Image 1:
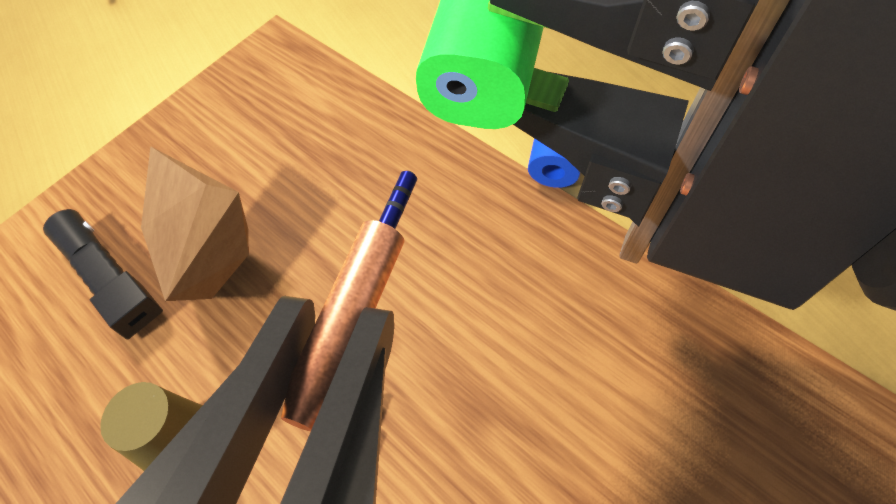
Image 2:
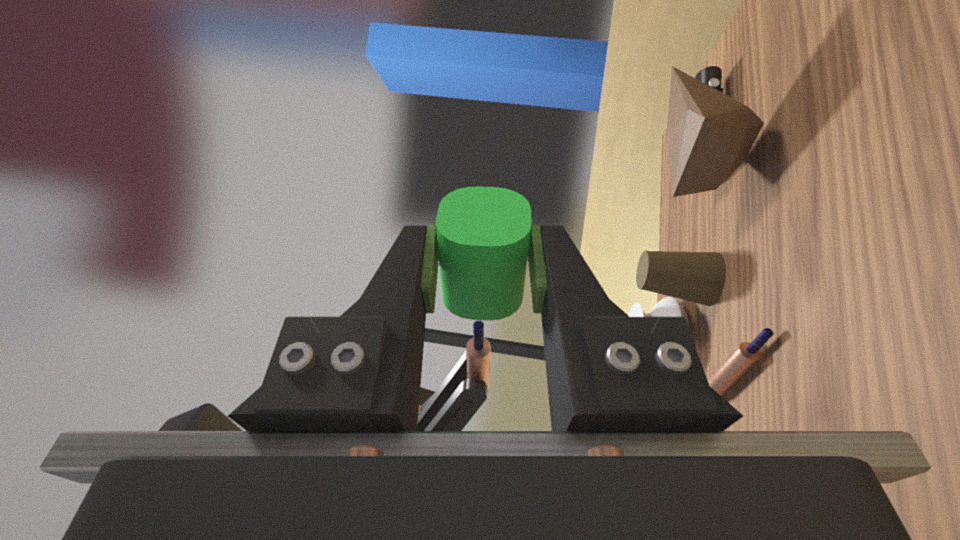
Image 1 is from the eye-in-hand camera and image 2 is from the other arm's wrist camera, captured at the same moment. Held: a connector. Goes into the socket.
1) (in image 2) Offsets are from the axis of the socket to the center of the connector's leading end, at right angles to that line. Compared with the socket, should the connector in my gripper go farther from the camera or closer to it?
It should go closer to the camera.

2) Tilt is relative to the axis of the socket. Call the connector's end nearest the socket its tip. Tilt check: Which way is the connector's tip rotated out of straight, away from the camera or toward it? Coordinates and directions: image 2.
The tip is rotated 6° toward the camera.

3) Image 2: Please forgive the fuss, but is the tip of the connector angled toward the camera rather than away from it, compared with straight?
Yes
